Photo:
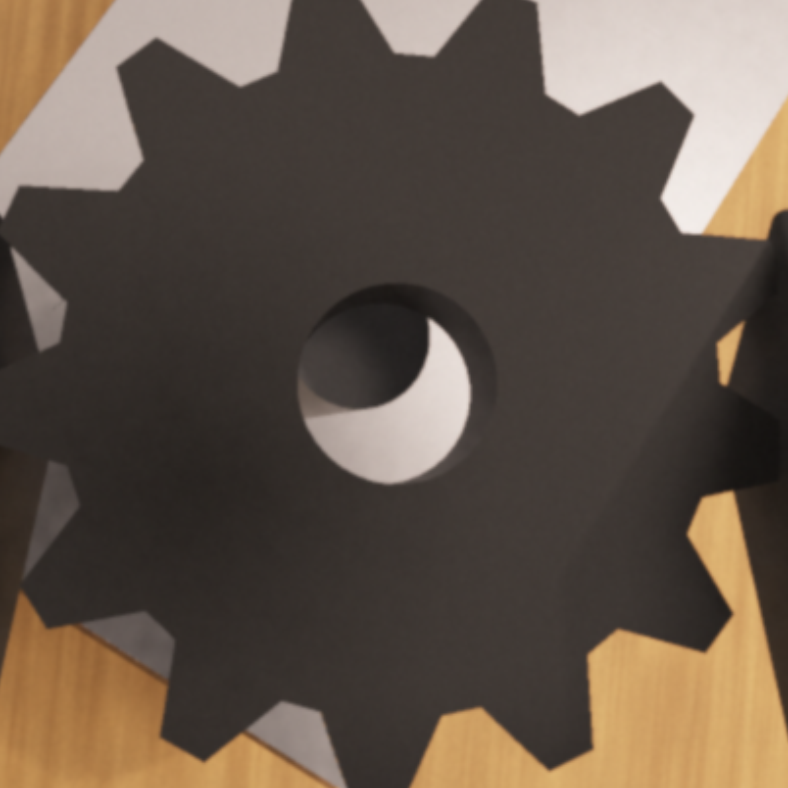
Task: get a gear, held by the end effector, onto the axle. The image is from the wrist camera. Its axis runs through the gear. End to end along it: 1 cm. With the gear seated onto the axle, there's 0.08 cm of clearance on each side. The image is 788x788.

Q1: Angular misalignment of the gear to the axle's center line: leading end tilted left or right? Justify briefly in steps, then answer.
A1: Leading end at (380, 393)
10 mm back along its center line: (398, 383)
If it were straight, that would be at (422, 385)
The difference has a component of 23.3 px left
At about 15.49 px/mm, that's 23.3 / 15.49 = 1.5 mm
Its back end leans asin(1.5 / 10) = 9° that way, so its leading end points right
=> Right

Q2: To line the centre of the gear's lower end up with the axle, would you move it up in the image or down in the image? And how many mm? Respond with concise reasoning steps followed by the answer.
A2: Leading end at (380, 393), axle at (359, 334)
Gap along the axis ≈ 4.0 mm
Pushed straight on, it lands at (366, 396)
Its miss has a component of 61.4 px down in the image
Scale that way ≈ 13.84 px/mm
Offset = 61.4 / 13.84 = 4.4 mm
=> Up, 4.4 mm

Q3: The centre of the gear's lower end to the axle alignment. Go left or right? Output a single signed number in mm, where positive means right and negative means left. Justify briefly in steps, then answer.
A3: Leading end at (380, 393), axle at (359, 334)
Gap along the axis ≈ 4.0 mm
Pushed straight on, it lands at (366, 396)
Its miss has a component of 7.1 px right
Scale that way ≈ 13.44 px/mm
Offset = 7.1 / 13.44 = 0.5 mm
=> -0.5

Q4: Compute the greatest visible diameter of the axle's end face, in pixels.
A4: 150 px

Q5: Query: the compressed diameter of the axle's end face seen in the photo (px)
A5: 143 px

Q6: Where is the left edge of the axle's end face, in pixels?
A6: (285, 332)

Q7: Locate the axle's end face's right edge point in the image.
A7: (430, 336)

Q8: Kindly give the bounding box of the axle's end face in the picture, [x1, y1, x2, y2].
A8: [285, 260, 430, 409]

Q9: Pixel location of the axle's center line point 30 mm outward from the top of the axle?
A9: (502, 279)
